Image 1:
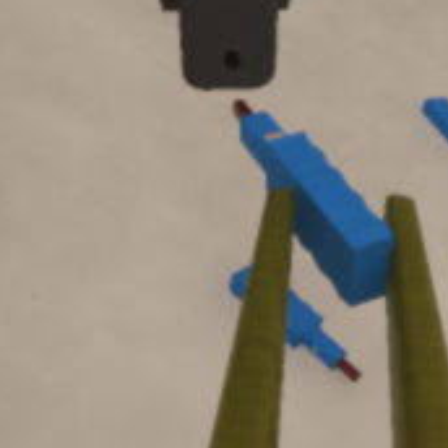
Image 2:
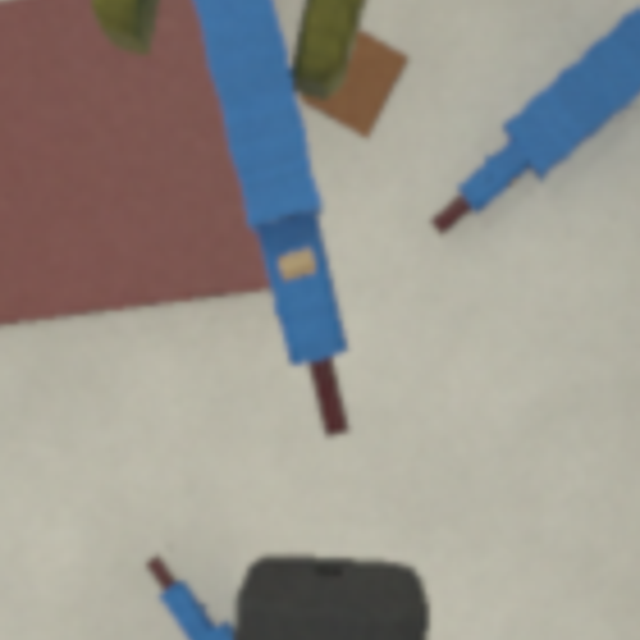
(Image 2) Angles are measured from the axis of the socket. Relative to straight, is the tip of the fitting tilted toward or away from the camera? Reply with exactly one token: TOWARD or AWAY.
AWAY

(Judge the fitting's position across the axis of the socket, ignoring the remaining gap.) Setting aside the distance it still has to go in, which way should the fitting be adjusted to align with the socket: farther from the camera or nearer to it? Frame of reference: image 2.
Nearer

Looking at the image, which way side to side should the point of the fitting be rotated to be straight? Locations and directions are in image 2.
Left

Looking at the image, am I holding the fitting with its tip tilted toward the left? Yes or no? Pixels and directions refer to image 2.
No
